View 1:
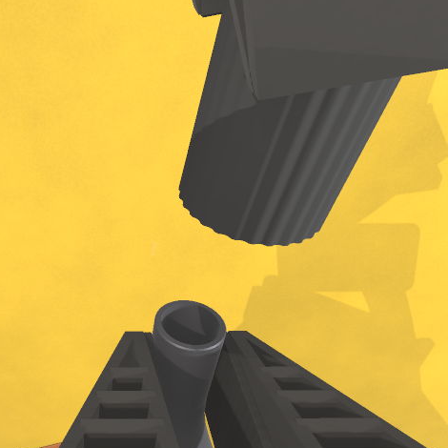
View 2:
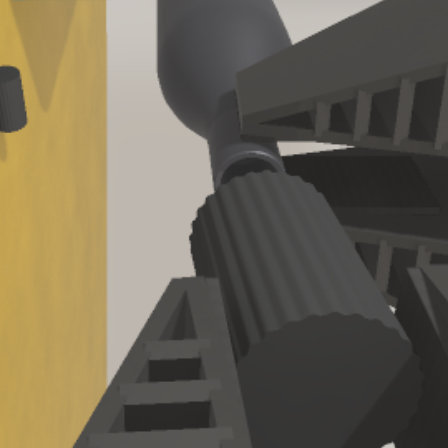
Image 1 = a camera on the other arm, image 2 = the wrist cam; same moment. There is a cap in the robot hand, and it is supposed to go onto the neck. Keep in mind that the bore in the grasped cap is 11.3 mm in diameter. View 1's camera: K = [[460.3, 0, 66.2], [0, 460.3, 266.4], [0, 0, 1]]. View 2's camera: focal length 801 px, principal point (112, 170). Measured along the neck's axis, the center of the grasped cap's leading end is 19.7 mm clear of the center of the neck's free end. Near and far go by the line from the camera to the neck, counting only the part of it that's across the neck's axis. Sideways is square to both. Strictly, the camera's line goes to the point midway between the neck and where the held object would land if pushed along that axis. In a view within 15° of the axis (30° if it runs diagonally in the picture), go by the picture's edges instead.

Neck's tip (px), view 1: (190, 323)
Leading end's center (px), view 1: (248, 200)
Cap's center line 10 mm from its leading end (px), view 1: (279, 120)
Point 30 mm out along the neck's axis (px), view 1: (237, 117)
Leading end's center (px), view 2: (261, 236)
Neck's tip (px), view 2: (250, 184)
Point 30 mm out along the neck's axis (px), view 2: (279, 320)
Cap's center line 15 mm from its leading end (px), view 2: (291, 311)
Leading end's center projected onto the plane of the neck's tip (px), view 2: (245, 159)
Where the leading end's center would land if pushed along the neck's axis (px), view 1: (215, 319)
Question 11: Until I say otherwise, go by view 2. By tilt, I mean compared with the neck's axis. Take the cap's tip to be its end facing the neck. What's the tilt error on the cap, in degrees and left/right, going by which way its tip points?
5° left
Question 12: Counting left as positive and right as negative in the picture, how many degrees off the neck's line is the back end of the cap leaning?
-5°
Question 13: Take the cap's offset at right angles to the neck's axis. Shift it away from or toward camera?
Away
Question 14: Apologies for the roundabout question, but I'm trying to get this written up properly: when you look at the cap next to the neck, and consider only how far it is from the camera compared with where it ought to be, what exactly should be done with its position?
Move it farther from the camera
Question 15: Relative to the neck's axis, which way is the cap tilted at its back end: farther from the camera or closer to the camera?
Closer
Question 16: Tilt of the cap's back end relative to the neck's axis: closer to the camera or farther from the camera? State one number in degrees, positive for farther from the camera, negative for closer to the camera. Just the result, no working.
-2
